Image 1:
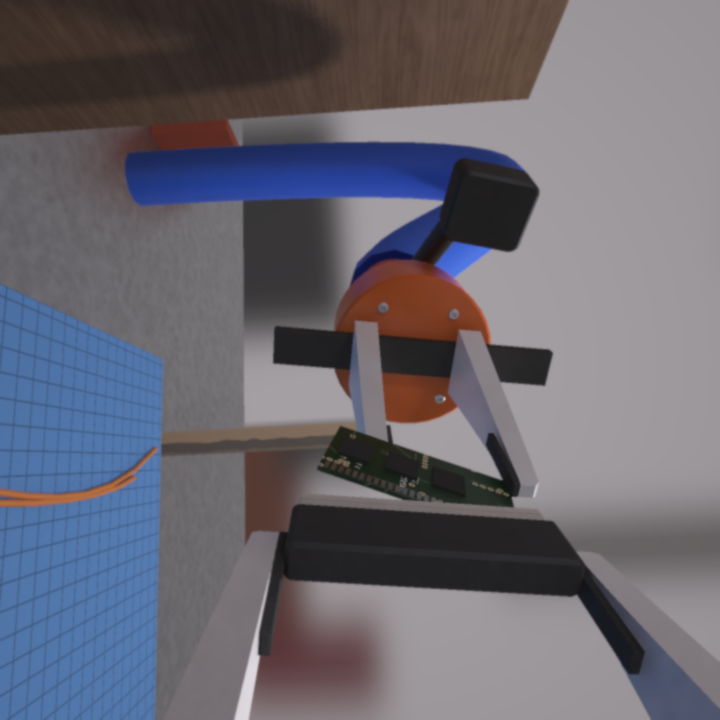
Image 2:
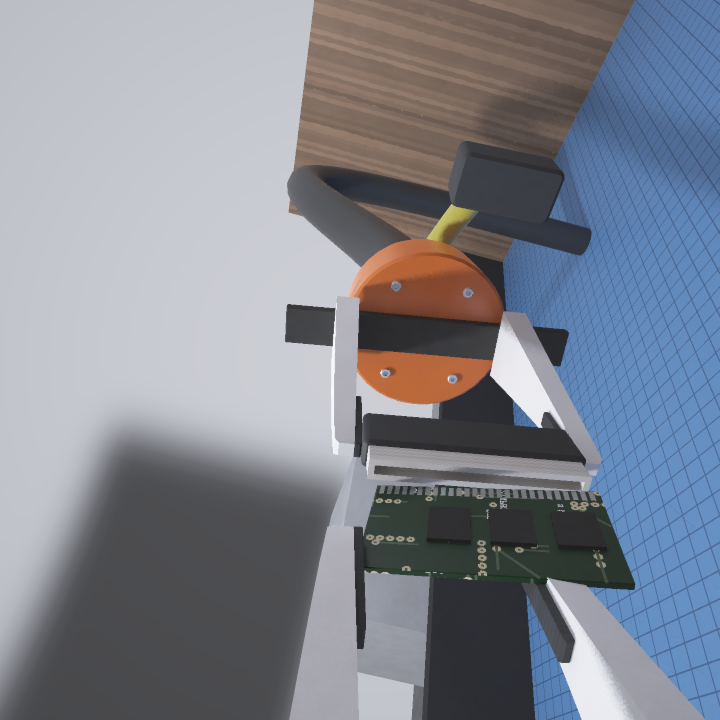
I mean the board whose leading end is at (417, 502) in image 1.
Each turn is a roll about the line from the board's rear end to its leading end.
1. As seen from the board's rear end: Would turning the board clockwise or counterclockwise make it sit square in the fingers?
clockwise
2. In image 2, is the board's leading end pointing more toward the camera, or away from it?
away
